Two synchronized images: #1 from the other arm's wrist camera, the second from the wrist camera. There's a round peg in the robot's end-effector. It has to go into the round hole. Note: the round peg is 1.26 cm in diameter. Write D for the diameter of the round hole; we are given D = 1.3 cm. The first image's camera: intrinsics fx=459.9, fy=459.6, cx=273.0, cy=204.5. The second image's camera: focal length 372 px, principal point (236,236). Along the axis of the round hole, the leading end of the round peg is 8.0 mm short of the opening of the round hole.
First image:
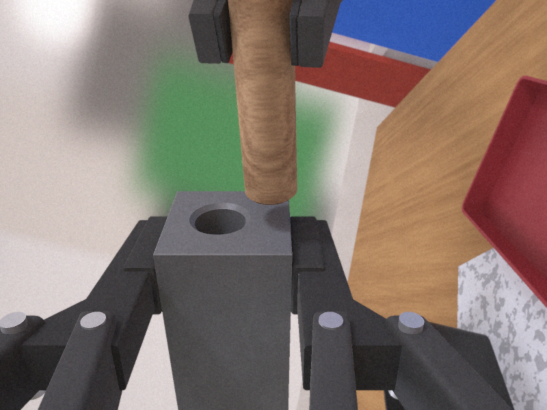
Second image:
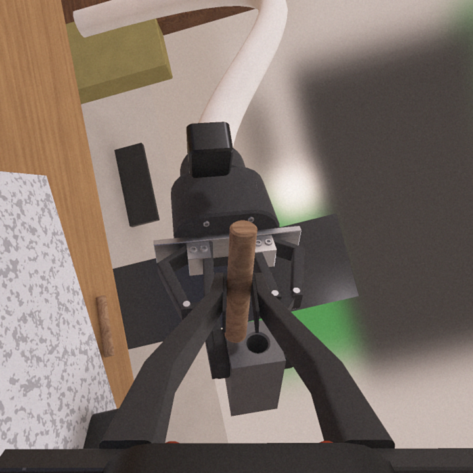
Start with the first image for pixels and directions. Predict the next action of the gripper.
Tilt the round peg's rear end 3 deg right and 2 deg away from the camera, pivoting on its tip. Move the round peg 12.9 mm left and 2.7 mm away from the camera. Then guide it straight in.
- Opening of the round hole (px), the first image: (220,217)
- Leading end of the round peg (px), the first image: (271,193)
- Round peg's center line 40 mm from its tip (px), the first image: (261,18)
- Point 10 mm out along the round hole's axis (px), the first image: (217,182)
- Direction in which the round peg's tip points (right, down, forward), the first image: [0.04, 0.84, 0.53]
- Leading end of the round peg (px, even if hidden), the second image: (235,334)
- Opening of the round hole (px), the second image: (257,342)
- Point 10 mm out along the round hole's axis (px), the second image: (258,332)
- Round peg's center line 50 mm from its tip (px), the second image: (240,270)
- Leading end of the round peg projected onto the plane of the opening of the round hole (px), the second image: (235,342)
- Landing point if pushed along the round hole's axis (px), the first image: (271,221)

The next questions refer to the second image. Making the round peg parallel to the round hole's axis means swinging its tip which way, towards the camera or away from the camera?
Away

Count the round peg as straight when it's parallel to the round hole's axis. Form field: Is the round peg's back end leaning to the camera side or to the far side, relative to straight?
The back end leans 3° to the far side.

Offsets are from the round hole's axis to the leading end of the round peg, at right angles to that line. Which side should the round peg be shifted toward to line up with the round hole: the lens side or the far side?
the far side
